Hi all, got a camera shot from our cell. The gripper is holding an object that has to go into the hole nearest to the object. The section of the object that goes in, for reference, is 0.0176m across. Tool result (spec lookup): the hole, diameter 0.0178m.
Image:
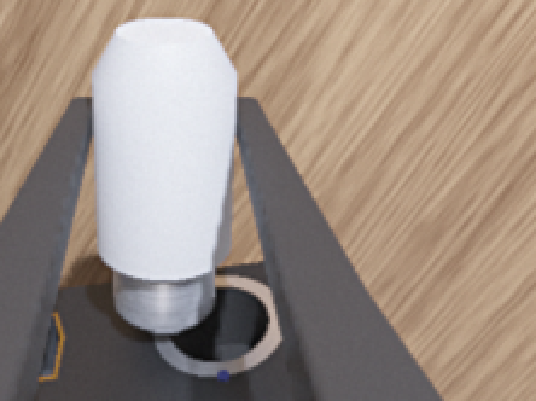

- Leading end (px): [164, 310]
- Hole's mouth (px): [218, 322]
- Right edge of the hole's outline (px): [268, 311]
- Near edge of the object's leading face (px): [168, 333]
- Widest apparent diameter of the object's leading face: 69 px
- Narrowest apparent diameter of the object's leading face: 44 px
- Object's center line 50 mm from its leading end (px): [164, 37]
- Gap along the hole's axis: 2.5 mm
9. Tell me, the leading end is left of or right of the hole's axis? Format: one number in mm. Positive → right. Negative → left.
-8.9
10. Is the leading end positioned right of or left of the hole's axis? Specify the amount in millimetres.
Left, 8.9 mm
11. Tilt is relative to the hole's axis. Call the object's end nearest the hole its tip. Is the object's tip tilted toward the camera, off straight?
Yes.
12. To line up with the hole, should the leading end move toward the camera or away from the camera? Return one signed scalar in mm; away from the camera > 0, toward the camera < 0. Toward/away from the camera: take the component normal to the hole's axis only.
-3.0
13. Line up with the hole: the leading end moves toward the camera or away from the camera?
Toward
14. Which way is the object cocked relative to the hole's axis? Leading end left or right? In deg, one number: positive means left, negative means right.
11
